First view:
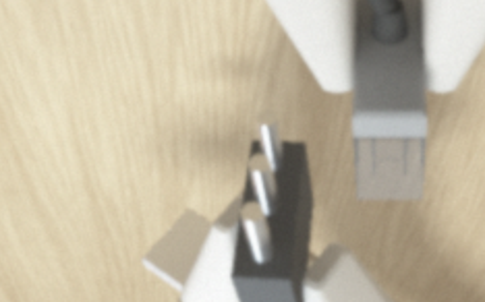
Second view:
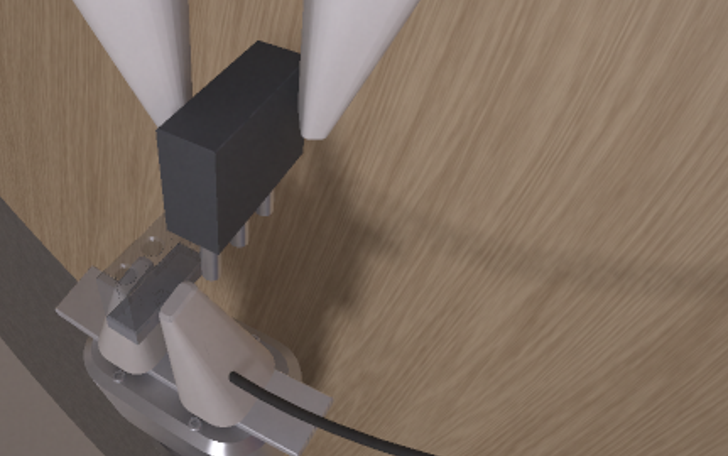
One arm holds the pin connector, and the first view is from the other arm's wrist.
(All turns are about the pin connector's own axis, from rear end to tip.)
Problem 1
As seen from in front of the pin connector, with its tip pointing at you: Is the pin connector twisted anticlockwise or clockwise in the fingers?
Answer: anticlockwise

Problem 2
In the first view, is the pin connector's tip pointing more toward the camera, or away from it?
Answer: toward

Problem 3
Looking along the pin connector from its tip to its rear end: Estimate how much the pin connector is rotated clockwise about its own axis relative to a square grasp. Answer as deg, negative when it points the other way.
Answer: -31

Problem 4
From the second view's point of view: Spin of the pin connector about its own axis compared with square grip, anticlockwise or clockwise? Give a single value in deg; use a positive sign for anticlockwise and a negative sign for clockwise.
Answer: -31

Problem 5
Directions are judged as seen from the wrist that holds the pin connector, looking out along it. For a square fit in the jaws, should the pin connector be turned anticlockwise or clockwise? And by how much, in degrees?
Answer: anticlockwise, 31 degrees
